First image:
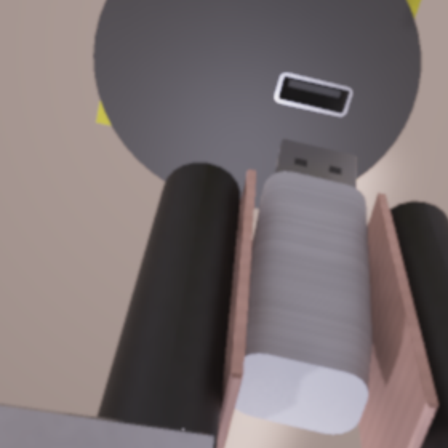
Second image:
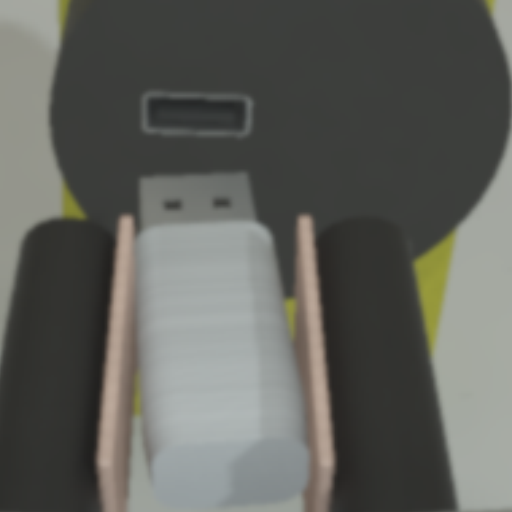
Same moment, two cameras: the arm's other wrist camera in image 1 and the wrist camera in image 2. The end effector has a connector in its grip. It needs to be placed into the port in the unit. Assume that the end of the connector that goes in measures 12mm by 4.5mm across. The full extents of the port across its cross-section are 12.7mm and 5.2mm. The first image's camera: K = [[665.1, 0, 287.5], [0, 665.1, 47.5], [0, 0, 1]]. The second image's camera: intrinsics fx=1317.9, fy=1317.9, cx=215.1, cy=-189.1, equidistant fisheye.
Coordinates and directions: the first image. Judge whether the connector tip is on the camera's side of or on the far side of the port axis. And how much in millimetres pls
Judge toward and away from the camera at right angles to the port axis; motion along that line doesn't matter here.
far side, 2 mm

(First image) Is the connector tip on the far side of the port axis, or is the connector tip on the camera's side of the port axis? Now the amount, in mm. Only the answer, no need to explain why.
far side, 2 mm

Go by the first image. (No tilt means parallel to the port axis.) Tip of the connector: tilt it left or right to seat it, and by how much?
Left by 5°

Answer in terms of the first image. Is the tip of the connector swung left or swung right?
It's swung right.

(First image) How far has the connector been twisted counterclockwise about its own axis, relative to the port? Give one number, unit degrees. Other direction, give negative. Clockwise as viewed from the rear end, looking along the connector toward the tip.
2

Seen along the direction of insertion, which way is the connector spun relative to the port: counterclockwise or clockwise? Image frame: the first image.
It's spun counterclockwise.

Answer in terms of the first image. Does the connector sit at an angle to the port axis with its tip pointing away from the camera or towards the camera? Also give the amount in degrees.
0°

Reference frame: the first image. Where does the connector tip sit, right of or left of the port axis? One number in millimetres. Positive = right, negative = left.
-1
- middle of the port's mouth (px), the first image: (313, 94)
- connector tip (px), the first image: (316, 158)
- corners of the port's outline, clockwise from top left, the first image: (283, 74), (351, 90), (343, 114), (276, 99)
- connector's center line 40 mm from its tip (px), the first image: (299, 369)
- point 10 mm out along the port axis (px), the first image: (316, 121)
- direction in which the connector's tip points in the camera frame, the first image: [0.08, -0.39, 0.92]
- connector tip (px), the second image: (193, 190)
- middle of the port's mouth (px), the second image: (196, 114)
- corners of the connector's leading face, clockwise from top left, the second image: (139, 176), (247, 171), (246, 203), (140, 208)
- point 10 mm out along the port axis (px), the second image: (195, 161)
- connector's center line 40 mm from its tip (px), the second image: (227, 450)
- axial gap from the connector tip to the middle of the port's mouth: 18 mm
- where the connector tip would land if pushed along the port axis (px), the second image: (195, 101)
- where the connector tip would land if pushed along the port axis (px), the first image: (311, 104)
